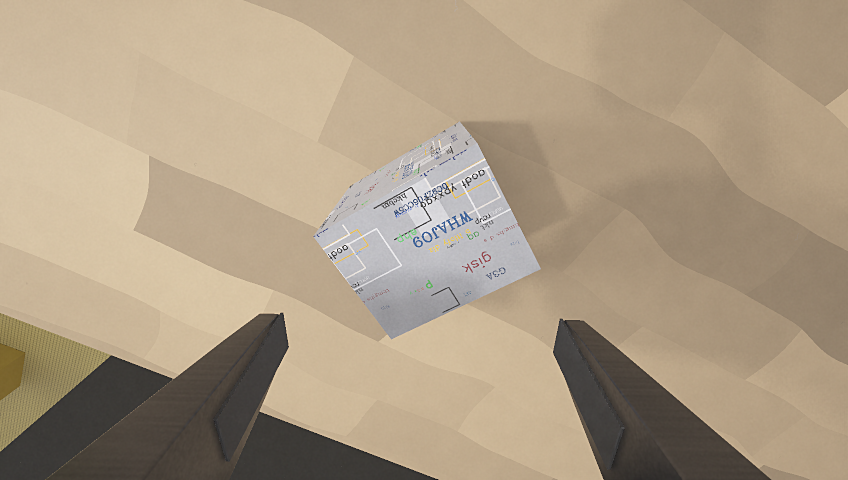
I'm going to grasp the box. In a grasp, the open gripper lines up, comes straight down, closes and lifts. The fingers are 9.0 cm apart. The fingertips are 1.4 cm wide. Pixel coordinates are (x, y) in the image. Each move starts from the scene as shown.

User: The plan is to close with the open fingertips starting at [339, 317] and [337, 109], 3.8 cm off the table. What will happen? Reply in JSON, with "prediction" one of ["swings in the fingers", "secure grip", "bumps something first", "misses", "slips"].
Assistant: {"prediction": "slips"}

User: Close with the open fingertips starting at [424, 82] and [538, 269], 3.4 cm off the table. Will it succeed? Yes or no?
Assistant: Yes

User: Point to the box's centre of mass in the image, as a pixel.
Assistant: [428, 220]

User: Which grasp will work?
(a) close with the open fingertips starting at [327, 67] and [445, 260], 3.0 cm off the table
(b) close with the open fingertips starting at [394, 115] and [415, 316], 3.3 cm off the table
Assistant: (b)

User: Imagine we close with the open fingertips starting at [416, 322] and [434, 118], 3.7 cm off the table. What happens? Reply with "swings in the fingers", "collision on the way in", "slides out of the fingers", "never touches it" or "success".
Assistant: success

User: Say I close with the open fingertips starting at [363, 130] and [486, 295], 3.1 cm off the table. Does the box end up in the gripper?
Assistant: Yes

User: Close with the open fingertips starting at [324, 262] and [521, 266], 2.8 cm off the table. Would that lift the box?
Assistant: No

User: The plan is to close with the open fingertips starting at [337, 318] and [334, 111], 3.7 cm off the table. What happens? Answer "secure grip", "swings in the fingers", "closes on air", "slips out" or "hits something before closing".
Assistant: slips out

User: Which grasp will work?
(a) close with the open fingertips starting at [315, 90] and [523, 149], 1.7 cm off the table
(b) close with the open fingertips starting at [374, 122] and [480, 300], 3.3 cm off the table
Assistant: (b)

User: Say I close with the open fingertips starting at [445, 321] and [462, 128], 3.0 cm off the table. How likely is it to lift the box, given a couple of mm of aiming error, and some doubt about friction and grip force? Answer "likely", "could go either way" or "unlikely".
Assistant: could go either way
